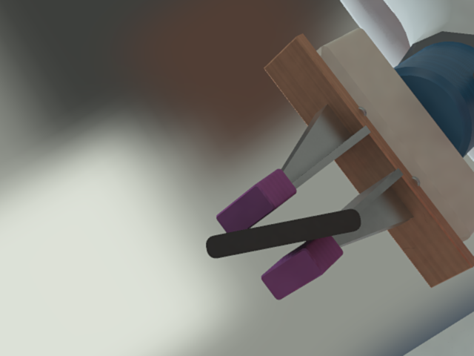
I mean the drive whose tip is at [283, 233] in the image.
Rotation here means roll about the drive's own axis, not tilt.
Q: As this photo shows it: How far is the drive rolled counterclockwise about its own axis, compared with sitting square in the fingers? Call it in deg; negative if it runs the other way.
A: -25.8
